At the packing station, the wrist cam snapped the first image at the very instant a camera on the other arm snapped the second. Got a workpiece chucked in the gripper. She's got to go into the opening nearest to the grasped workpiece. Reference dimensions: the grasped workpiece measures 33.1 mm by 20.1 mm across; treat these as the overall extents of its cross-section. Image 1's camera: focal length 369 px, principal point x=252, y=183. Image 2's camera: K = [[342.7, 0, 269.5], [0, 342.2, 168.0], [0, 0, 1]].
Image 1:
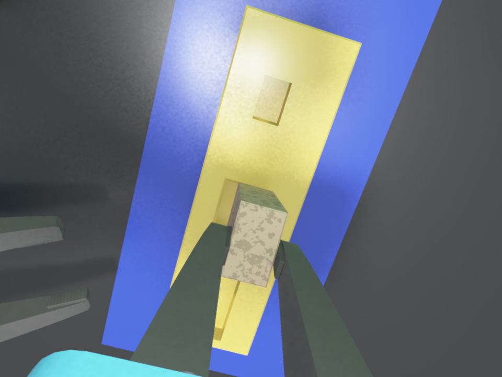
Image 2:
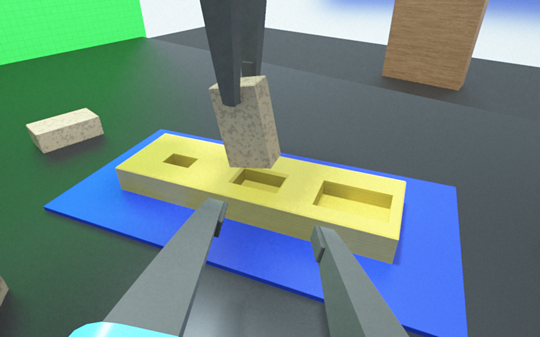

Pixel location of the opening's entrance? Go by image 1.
x=236, y=213
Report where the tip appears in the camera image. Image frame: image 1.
x=248, y=214
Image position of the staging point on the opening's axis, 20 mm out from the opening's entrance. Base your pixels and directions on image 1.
x=235, y=226
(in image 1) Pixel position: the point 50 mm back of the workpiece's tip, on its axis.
x=252, y=238
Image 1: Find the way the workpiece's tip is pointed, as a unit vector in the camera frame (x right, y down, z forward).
[-0.05, -0.13, 0.99]
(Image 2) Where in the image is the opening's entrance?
x=259, y=178
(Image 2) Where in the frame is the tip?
x=255, y=161
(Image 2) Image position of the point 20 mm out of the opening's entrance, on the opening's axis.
x=258, y=154
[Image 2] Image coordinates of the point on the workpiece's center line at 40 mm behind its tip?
x=243, y=110
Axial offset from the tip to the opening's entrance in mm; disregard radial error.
10.1 mm
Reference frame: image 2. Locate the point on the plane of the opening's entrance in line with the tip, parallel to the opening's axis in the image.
x=255, y=173
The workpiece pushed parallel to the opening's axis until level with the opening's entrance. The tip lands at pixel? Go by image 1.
x=248, y=207
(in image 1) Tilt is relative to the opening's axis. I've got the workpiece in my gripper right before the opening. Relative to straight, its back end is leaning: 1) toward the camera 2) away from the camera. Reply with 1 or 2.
1
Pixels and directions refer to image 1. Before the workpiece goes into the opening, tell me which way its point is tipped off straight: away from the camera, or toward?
Away
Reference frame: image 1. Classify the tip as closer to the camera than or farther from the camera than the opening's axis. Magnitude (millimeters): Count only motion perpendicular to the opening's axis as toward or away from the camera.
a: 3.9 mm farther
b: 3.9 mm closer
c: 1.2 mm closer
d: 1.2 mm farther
b
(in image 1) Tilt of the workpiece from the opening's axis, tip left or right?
Left
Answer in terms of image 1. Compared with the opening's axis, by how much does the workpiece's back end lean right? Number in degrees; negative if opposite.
2
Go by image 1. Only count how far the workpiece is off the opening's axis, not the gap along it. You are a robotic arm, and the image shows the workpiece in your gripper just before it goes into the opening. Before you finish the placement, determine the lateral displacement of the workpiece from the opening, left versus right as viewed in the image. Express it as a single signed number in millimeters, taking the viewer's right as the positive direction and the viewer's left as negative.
+6.5 mm
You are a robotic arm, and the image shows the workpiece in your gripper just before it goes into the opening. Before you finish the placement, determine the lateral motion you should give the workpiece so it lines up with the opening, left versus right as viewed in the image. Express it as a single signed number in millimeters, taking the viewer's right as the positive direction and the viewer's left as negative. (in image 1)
-6.5 mm
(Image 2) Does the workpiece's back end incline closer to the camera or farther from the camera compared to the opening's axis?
Farther
